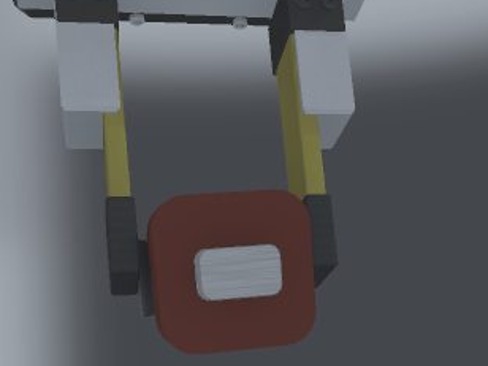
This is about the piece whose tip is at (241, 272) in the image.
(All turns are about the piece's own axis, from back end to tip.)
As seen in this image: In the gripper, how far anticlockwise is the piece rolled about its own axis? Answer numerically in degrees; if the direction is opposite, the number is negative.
3
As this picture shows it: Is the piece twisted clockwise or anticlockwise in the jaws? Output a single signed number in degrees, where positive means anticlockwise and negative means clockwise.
3
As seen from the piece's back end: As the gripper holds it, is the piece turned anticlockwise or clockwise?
clockwise
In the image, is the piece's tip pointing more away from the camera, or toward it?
toward
